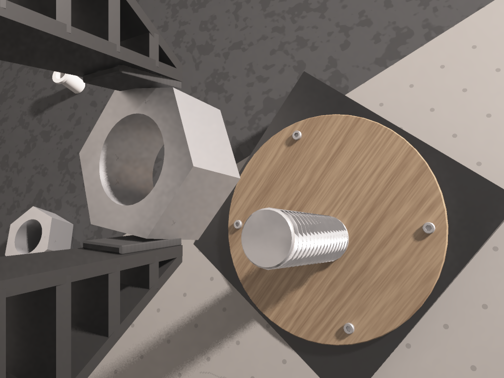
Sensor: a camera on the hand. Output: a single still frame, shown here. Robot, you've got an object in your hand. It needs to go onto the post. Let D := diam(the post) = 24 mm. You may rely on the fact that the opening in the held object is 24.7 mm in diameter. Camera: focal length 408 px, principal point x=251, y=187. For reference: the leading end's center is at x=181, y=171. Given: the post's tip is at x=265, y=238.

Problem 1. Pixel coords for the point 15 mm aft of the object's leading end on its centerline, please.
x=145, y=162
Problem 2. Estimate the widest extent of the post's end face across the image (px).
58
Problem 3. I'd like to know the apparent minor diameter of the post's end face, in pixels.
50
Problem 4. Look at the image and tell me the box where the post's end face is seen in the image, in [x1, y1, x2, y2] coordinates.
[241, 209, 291, 267]
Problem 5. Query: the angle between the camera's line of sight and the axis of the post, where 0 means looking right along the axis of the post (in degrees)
29
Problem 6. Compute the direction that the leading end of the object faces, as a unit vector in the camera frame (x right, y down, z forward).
[0.53, 0.12, 0.84]
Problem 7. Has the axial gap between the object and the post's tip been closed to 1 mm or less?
No
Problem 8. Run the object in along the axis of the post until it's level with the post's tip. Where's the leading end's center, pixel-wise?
x=251, y=186
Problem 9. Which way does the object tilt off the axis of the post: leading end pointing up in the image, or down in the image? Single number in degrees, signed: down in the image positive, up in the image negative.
1
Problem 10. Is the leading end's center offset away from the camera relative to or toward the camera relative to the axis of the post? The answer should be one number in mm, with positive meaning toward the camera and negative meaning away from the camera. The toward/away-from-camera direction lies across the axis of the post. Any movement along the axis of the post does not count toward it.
-8.8
